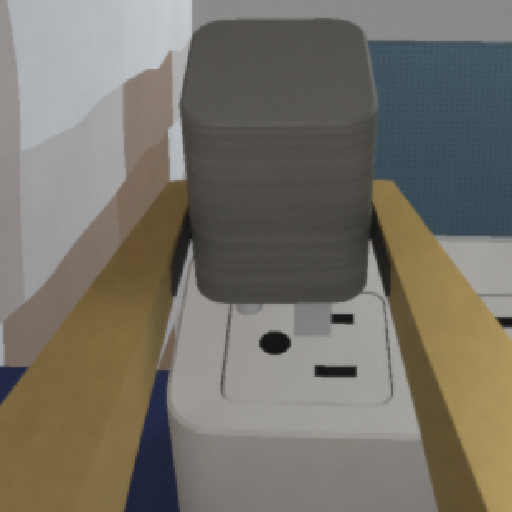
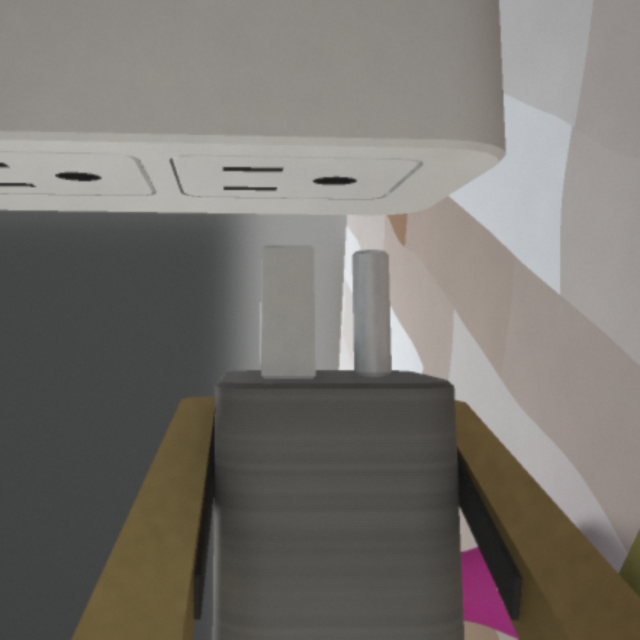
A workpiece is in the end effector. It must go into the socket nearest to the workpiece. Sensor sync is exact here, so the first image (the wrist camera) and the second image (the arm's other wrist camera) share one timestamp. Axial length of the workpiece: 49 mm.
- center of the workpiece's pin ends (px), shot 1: x=282, y=307
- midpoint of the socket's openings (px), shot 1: x=307, y=343
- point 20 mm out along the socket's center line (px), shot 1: x=308, y=262
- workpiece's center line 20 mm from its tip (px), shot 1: x=281, y=220
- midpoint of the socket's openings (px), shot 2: x=290, y=180
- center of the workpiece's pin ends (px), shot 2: x=325, y=251
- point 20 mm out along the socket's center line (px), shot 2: x=290, y=334
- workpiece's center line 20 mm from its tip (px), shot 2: x=327, y=410
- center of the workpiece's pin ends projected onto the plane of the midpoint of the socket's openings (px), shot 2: x=324, y=180
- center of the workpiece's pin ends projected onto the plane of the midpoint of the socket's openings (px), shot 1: x=282, y=343
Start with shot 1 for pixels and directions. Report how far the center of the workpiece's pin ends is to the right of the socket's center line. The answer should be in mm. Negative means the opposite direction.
-4.5
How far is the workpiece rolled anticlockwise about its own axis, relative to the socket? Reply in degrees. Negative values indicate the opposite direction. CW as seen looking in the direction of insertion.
+2
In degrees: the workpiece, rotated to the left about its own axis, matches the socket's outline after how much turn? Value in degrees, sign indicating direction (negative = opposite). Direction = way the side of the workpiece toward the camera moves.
+2
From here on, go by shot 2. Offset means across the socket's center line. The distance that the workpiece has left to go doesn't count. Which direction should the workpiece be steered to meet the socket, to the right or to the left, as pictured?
It should be steered to the left.
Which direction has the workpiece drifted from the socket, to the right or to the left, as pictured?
It has drifted to the right.
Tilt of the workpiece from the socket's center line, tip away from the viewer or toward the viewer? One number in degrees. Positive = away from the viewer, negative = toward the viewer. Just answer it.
0
